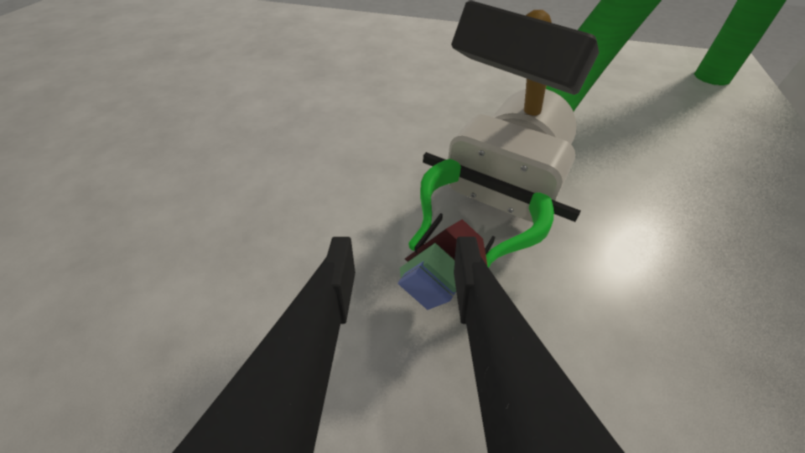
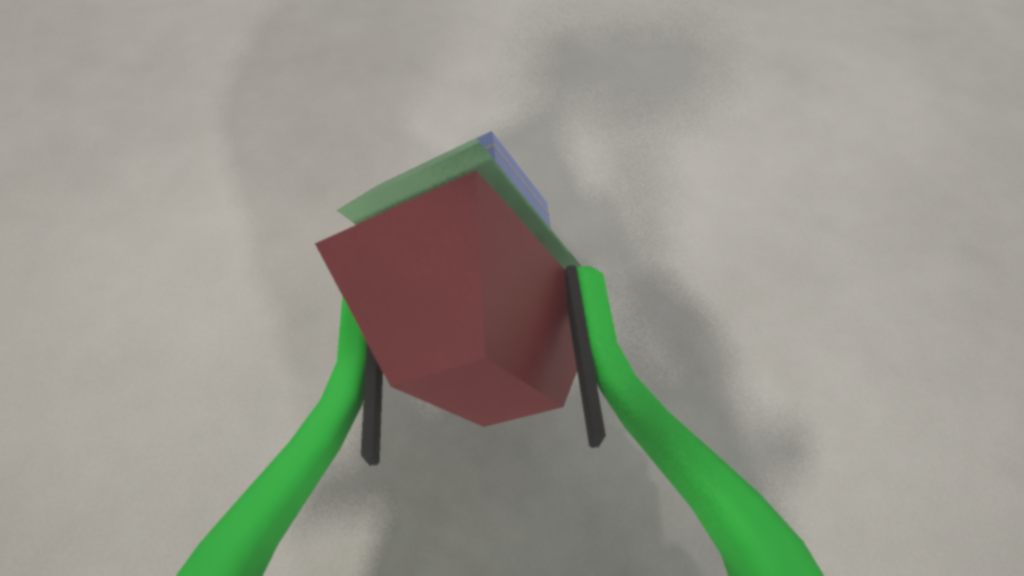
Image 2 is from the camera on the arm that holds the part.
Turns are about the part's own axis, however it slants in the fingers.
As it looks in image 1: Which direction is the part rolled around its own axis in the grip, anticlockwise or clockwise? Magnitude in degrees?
Clockwise, 30°
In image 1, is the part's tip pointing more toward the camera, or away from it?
Toward
